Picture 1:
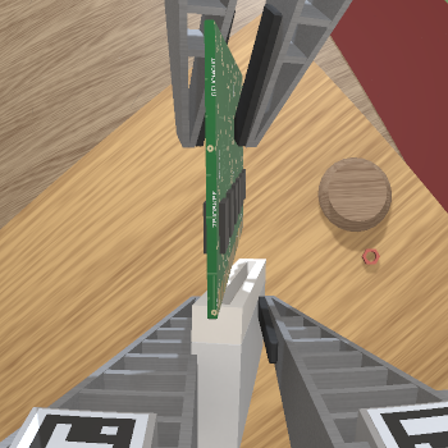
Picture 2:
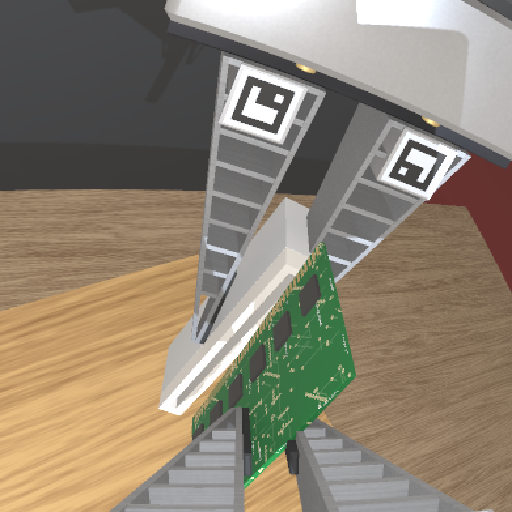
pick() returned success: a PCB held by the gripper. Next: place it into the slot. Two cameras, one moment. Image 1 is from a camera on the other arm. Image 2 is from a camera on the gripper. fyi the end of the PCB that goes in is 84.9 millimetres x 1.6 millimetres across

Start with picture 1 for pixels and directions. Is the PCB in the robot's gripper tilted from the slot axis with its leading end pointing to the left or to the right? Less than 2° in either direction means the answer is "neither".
neither
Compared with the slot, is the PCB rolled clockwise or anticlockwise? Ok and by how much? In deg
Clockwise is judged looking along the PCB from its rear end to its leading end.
anticlockwise, 2°
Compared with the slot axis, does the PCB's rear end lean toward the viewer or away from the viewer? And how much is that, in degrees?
toward, 8°
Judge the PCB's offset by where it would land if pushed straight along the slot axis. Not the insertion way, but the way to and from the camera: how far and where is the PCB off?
16 mm too close to the camera
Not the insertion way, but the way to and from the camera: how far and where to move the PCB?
16 mm farther from the camera
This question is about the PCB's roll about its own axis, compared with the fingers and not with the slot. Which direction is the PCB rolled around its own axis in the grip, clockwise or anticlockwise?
clockwise
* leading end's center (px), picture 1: [231, 258]
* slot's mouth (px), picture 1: [240, 275]
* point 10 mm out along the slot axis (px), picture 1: [241, 238]
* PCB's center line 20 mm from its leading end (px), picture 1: [230, 174]
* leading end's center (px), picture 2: [249, 343]
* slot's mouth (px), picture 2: [223, 353]
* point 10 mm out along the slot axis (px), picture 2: [221, 378]
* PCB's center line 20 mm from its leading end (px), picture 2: [251, 393]
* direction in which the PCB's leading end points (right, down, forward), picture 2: [-0.02, -0.67, 0.74]
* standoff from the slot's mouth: 6 mm
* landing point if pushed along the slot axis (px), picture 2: [250, 328]
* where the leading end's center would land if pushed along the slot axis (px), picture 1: [230, 283]
